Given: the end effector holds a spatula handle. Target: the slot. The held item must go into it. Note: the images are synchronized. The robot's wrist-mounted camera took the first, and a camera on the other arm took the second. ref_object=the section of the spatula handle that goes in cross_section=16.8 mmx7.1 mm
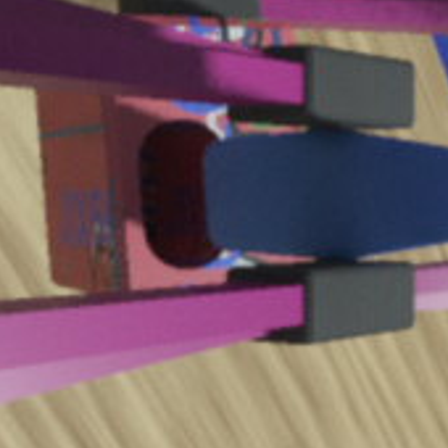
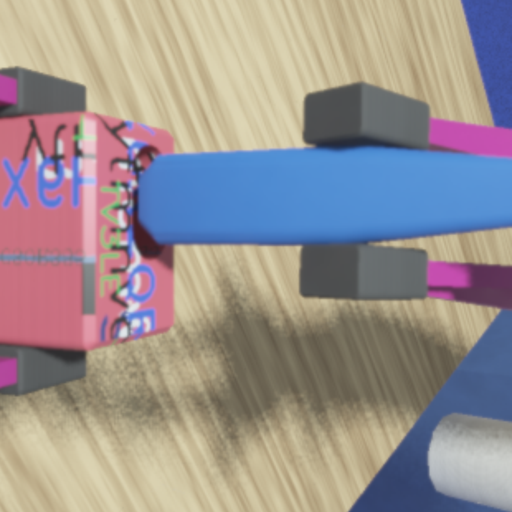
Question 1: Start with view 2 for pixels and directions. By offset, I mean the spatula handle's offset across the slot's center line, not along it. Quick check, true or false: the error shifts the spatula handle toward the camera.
True
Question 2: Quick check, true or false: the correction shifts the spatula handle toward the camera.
False
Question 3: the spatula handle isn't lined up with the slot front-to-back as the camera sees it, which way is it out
forward, toward the camera
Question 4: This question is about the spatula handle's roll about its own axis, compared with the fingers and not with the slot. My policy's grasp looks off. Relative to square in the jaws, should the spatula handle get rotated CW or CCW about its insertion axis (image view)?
CW
